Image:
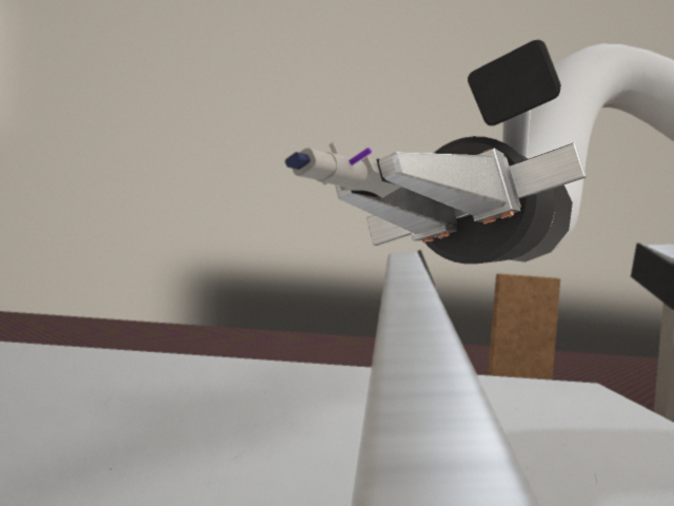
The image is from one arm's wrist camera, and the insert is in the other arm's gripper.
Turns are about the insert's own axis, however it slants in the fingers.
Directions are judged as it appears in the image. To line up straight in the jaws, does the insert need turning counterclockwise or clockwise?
Clockwise
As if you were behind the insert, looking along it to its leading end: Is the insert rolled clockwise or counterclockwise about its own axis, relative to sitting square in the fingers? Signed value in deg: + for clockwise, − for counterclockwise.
10
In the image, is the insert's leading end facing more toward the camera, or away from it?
Toward
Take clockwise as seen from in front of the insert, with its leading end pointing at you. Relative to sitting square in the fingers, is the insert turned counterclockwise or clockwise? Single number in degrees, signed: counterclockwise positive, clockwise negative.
10
